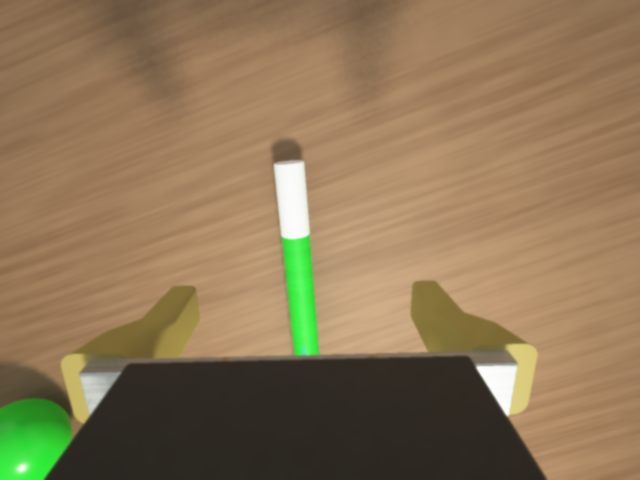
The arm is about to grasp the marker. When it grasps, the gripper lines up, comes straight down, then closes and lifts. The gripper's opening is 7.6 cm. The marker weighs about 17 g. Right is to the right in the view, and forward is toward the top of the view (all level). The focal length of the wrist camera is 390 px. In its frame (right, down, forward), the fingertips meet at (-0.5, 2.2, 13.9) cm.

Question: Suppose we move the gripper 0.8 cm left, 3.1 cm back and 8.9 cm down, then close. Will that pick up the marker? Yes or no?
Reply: Yes

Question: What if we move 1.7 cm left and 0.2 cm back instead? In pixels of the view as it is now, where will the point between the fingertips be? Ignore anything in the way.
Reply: (258, 307)

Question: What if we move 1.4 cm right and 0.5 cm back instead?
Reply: (343, 315)

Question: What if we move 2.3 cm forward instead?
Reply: (304, 243)

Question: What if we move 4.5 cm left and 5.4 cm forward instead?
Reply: (159, 148)

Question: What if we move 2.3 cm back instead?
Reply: (305, 356)

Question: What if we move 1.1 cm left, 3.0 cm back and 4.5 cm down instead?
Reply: (285, 314)

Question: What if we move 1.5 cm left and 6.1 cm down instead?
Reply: (278, 246)

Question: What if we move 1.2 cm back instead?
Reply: (305, 330)
